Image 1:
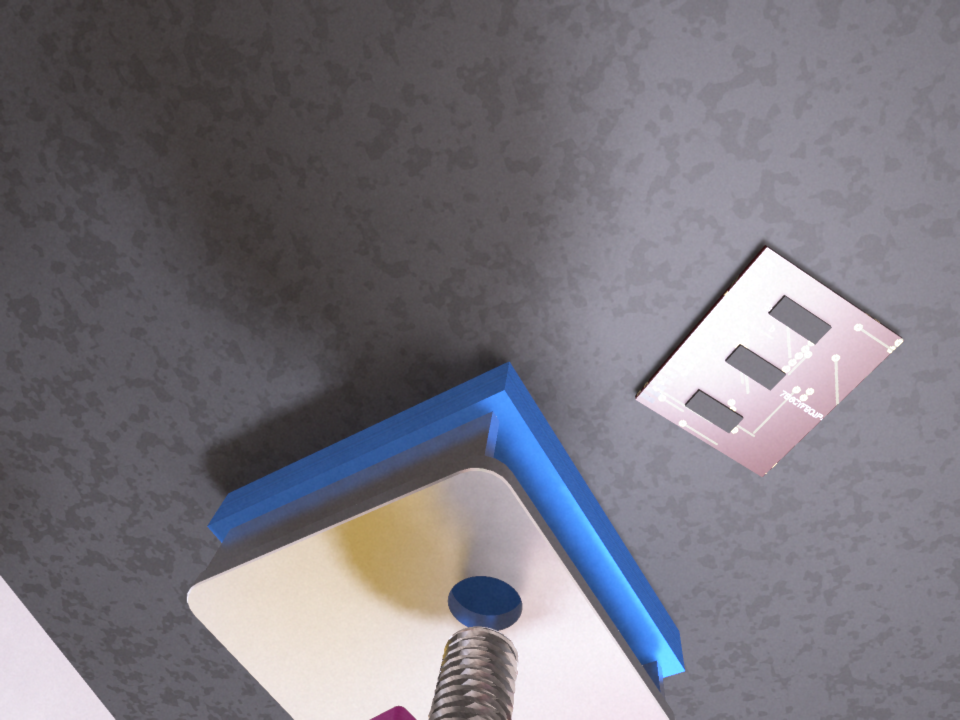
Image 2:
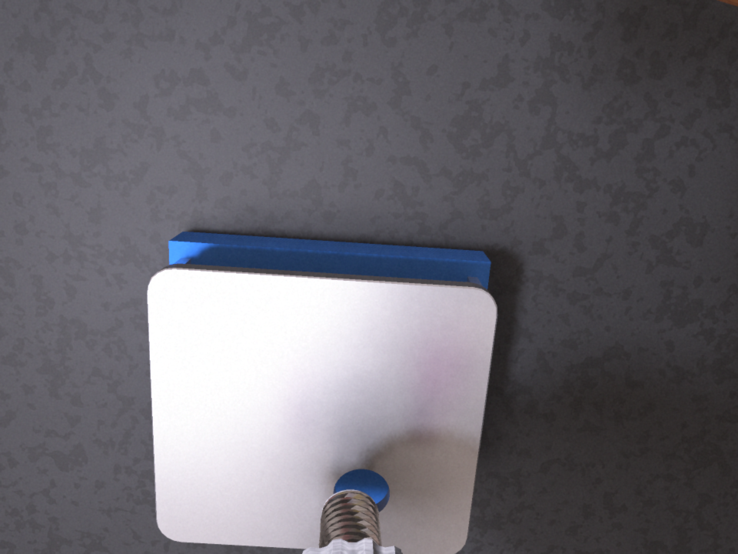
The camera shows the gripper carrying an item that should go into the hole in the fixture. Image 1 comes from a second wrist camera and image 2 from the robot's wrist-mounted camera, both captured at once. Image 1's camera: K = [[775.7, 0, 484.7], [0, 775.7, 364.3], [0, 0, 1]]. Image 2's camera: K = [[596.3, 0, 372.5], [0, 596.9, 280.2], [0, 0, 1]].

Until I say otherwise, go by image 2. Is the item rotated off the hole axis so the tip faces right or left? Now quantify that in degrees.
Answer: left, 3°
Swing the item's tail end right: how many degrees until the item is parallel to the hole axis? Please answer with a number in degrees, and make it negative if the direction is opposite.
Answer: -3
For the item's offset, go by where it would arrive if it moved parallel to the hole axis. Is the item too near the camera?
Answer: Yes
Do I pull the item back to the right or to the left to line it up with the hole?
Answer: right
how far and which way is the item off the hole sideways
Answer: 3.1 mm left
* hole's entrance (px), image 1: [484, 604]
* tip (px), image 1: [482, 653]
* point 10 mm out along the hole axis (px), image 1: [479, 640]
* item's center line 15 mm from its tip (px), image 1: [471, 713]
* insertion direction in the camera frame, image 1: [0.11, -0.47, 0.88]
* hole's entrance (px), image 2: [361, 493]
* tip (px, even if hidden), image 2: [349, 512]
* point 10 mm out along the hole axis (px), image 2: [360, 516]
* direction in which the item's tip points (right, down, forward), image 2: [-0.05, -0.28, 0.96]
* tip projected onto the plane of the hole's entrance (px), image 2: [351, 489]
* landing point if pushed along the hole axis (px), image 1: [487, 615]
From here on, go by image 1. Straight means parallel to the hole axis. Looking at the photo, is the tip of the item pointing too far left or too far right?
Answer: It's pointing too far right.
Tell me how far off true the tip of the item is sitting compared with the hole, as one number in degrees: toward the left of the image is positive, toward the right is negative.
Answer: -2°
